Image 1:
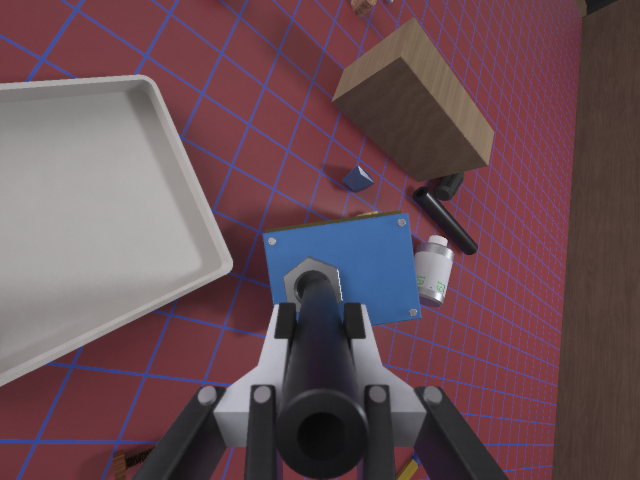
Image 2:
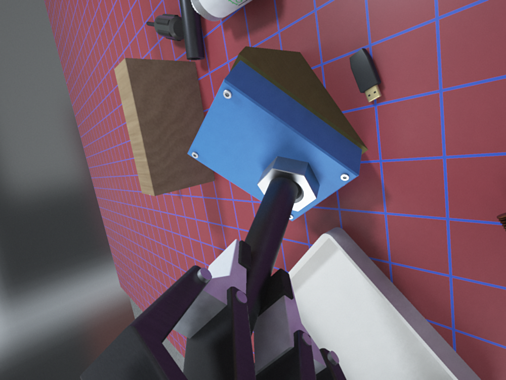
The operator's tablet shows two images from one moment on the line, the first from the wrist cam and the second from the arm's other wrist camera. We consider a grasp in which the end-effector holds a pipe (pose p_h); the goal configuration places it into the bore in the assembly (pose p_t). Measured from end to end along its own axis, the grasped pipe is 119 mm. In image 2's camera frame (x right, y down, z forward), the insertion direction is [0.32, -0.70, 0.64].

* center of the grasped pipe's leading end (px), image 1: (319, 293)
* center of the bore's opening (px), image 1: (312, 289)
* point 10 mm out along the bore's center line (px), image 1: (312, 293)
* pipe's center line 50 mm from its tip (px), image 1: (319, 320)
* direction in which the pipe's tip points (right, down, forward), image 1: [-0.01, -0.05, 1.00]
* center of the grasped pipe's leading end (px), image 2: (283, 188)
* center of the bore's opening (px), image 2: (286, 191)
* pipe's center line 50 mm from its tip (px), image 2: (257, 258)
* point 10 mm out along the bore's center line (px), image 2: (281, 203)
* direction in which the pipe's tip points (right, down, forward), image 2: [0.33, -0.69, 0.64]
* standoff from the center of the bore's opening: 1.9 mm
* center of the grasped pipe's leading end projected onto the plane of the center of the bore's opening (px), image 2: (284, 186)
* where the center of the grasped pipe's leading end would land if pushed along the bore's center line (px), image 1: (319, 292)
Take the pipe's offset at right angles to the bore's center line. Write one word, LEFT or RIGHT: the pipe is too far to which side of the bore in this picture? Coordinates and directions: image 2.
LEFT
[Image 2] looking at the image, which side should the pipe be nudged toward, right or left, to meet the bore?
right
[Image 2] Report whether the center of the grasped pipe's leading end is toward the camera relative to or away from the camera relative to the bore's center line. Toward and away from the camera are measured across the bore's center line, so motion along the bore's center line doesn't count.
toward
